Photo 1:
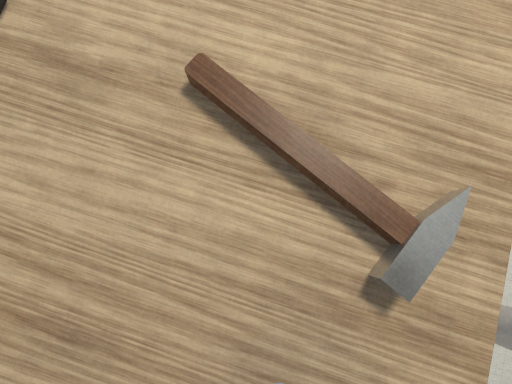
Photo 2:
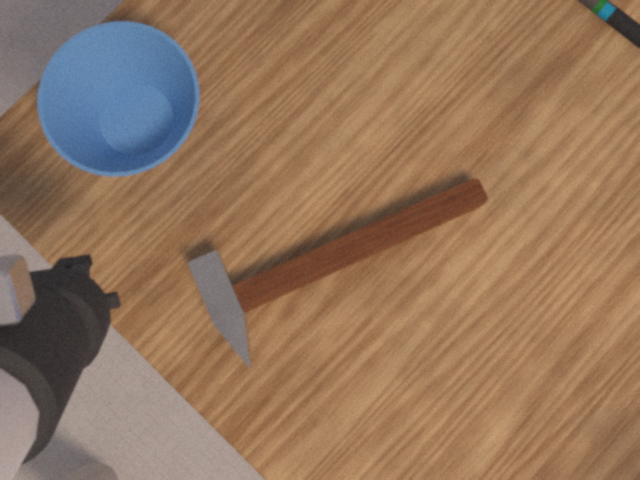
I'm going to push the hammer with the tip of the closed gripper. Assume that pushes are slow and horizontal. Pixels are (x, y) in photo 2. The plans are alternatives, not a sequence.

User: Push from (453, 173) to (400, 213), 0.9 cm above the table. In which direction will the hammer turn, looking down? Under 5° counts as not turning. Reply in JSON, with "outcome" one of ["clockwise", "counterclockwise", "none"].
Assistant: {"outcome": "none"}

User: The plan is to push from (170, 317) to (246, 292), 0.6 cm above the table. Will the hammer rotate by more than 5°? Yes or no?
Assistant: No

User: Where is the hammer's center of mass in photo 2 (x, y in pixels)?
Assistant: (241, 294)

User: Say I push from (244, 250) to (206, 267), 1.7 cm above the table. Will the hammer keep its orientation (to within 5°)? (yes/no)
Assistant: no

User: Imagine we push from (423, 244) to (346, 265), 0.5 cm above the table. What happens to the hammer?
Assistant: It slides along with almost no turn.

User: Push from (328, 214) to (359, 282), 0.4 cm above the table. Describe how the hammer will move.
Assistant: It slides, and turns clockwise by about 25° (seen from above).

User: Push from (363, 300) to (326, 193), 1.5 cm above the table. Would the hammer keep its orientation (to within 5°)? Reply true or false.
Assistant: false

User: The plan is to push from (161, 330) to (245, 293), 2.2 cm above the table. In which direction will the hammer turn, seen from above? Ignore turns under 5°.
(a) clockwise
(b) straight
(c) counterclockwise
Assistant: b

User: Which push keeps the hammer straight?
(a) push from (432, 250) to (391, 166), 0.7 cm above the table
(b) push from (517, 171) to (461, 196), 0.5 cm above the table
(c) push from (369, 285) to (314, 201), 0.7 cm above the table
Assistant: (b)

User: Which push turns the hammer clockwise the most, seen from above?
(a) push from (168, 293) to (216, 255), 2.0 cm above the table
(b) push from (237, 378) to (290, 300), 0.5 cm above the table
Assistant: (a)

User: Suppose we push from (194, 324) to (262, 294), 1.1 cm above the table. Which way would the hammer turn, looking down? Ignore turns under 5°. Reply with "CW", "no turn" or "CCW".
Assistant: CCW

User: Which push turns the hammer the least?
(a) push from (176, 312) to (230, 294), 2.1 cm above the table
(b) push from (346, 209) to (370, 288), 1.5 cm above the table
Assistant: (a)
